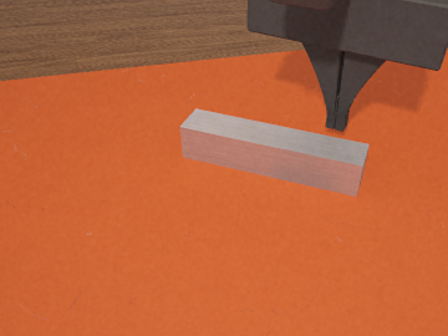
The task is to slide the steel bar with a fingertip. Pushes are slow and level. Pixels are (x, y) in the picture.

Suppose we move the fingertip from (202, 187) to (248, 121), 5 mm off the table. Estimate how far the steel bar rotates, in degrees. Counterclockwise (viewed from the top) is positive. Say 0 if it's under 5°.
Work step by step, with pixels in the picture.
In the picture, it goes mostly up.
The center of mass is at (273, 150). Projected to the push's height, it's at (272, 160).
The push's line passes left of the center of mass.
Pushing up, left of the center of mass, turns it clockwise.
Answer: -50
